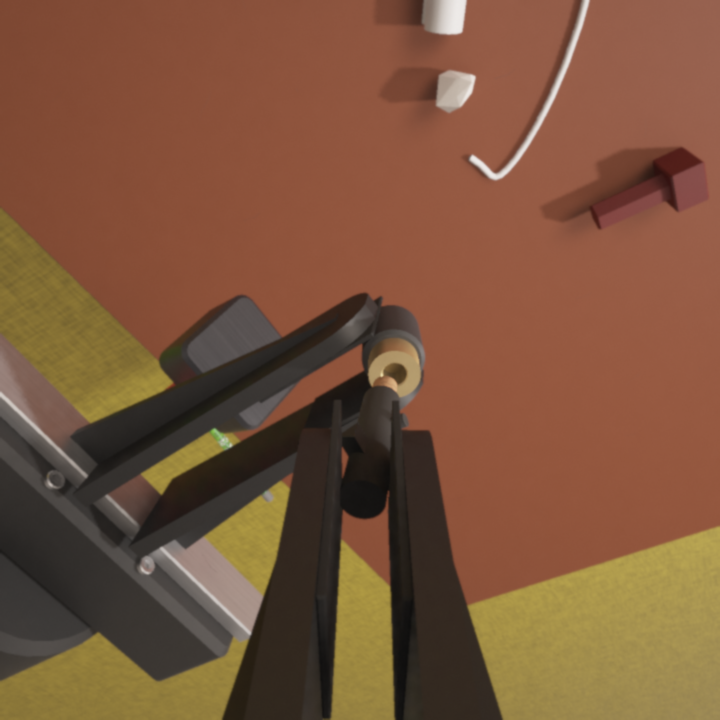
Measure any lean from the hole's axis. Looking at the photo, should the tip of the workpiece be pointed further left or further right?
It should be pointed further left.
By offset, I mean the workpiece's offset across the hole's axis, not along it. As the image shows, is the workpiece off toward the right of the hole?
No
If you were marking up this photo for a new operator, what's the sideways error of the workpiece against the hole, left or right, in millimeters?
Left, 2.0 mm
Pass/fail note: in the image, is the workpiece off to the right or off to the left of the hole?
Off to the left
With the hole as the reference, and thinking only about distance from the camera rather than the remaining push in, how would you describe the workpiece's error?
Closer to the camera than the target
